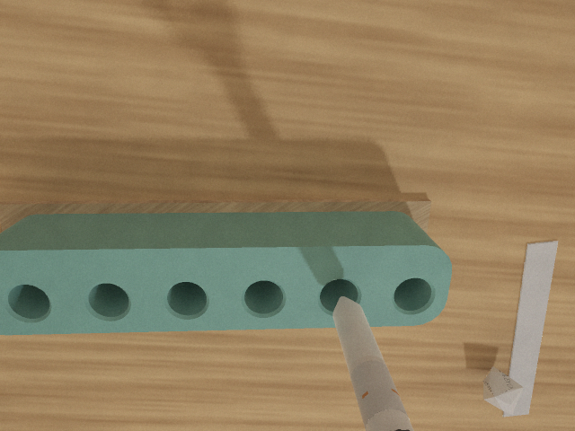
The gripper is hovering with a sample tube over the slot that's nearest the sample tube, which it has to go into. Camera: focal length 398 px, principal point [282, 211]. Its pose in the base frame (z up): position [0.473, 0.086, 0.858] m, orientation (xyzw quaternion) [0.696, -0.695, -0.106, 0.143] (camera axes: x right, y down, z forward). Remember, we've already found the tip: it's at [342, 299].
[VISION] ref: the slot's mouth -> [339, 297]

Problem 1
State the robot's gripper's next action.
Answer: It's lined up and straight, so push it straight in.

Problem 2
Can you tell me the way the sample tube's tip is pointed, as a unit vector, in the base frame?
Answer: [-0.01, 0.00, -1.00]

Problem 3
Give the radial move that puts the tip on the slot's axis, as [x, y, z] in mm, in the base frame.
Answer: [-0.7, 0.8, 0.0]

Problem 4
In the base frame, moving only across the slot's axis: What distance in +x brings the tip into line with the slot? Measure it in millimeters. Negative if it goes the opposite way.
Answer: -1
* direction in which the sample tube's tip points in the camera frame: [-0.05, -0.34, 0.94]
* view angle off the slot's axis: 34 degrees
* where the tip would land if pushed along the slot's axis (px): [341, 296]
